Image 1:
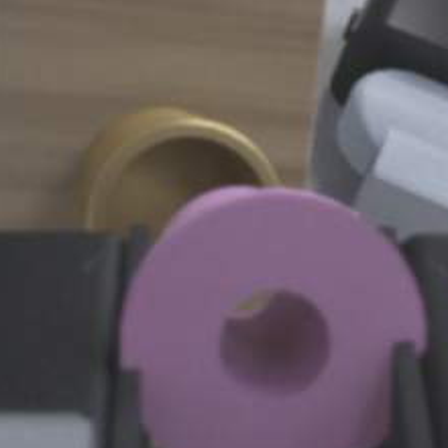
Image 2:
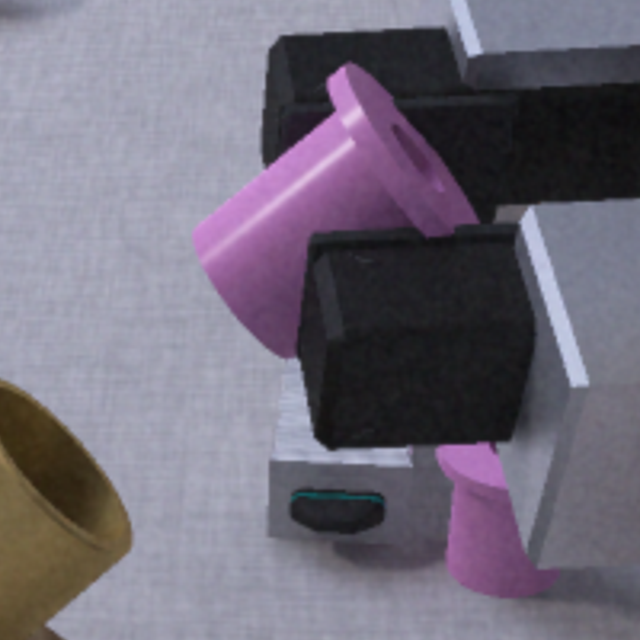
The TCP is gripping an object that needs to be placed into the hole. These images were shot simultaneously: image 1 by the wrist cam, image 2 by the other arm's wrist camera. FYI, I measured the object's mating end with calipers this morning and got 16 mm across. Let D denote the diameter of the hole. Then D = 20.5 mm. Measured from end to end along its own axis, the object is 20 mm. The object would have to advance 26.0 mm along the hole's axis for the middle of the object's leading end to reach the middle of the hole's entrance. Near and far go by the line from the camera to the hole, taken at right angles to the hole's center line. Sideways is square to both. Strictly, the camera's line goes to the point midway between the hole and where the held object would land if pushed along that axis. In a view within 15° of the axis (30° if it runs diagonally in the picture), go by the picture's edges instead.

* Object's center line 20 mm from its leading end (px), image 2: [414, 159]
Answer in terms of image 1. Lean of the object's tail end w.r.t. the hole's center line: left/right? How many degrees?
Left, 6.0°
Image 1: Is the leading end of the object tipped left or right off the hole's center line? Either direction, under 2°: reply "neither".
Right
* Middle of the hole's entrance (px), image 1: [188, 220]
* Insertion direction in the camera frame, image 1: [-0.19, -0.12, 0.97]
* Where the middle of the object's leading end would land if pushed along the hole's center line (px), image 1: [188, 220]
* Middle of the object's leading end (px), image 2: [245, 292]
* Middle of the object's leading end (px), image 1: [238, 272]
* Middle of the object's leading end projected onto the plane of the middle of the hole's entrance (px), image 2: [55, 462]
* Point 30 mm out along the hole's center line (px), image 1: [247, 282]
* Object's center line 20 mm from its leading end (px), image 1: [274, 343]
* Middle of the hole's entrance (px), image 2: [55, 462]
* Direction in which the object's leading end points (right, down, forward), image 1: [-0.09, -0.13, 0.99]
